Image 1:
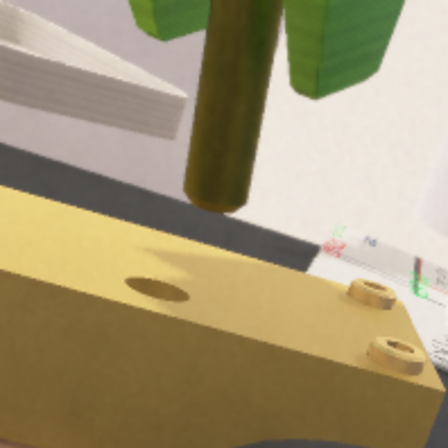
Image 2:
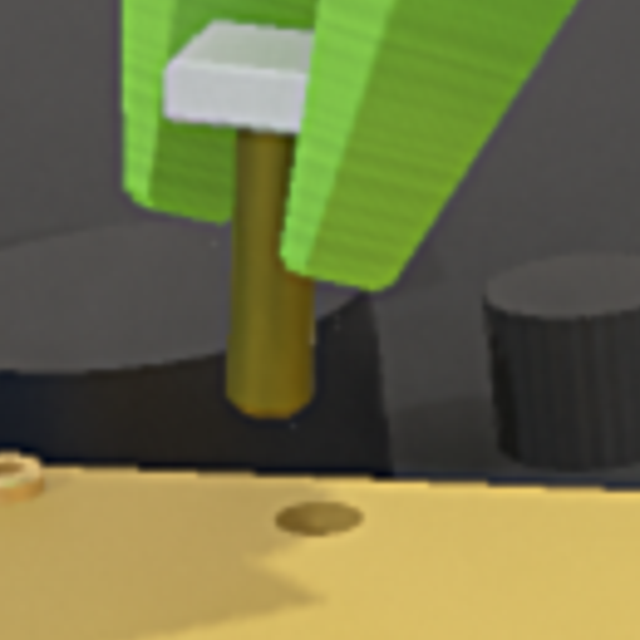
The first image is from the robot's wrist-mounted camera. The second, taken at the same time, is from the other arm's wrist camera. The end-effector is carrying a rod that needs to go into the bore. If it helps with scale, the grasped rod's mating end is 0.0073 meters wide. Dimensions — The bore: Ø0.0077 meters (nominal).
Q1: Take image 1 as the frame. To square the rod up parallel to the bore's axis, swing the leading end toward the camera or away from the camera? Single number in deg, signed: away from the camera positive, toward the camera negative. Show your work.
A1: If it were straight, the rod would be seen about 80° from end-on
It's seen about 77° from end-on
Its back end leans 80 - 77 = 3° toward the camera, so its leading end points away from the camera
So: -3
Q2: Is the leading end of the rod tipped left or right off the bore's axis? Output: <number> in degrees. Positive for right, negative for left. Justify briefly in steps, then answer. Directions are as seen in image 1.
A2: Leading end at (213, 207)
10 mm back along its center line: (229, 109)
If it were straight, that would be at (236, 110)
The difference has a component of 7.1 px left
At about 9.56 px/mm, that's 7.1 / 9.56 = 0.7 mm
Its back end leans asin(0.7 / 10) = 4° that way, so its leading end points right
So: 4
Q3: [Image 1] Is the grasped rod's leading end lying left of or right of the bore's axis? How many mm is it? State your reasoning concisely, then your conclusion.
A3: Leading end at (213, 207), bore at (157, 289)
Gap along the axis ≈ 10.4 mm
Pushed straight in, it lands at (191, 298)
Its miss has a component of 35.0 px right
Scale that way ≈ 8.72 px/mm
Offset = 35.0 / 8.72 = 4.0 mm
So: right, 4.0 mm
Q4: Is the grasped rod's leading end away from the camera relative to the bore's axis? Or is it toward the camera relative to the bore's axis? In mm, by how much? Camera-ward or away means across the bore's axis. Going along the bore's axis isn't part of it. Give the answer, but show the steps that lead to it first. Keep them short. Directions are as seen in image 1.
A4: Image 1: leading end at (213, 207), bore at (157, 289)
Image 2: leading end at (267, 407), bore at (318, 518)
Let g be the gap along the axis, d the offset away from image 1's camera, and s the offset to the right in image 1
s ≈ 4.0 mm
In image 1 it looks 10.0 mm out along the axis: 0.97 g + 0.26 d = 10.0
In image 2 it looks 9.8 mm out along the axis: 0.92 g - 0.38 d + 0.08 s = 9.8
Solving: g = 10.3 mm, d = 0.0 mm
So: 0.0 mm
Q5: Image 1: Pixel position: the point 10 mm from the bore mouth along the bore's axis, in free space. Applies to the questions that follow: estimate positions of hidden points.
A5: (177, 200)
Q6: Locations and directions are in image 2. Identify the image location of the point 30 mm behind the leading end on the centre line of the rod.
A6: (282, 67)
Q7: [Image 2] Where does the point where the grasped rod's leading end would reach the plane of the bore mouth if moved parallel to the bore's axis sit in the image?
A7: (273, 517)
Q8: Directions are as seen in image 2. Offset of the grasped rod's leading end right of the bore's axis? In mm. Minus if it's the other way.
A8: -4.0
